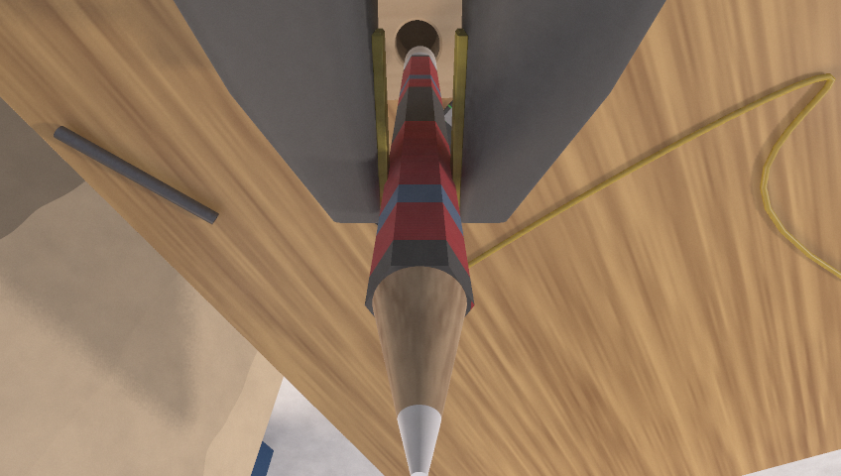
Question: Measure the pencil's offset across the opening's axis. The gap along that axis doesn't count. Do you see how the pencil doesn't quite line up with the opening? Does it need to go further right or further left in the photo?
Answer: It needs to go further left.

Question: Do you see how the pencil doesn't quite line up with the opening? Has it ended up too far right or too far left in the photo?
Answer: It's ended up too far right.

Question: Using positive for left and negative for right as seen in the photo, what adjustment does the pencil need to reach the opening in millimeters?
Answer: +1.0 mm

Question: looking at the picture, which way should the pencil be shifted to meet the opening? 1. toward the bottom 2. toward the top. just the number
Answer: 2

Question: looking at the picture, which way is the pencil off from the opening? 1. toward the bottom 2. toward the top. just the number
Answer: 1

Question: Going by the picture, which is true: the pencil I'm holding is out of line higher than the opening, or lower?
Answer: lower
